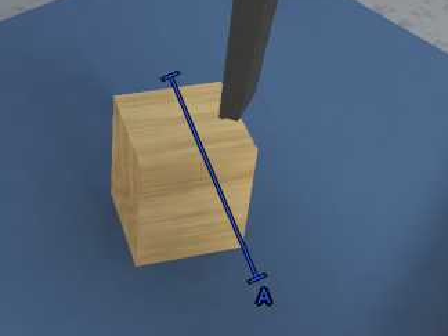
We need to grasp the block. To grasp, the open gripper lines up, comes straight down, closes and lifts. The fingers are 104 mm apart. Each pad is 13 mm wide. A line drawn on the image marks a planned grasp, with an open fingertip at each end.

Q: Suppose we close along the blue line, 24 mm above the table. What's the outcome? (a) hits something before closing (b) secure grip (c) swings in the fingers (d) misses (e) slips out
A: b
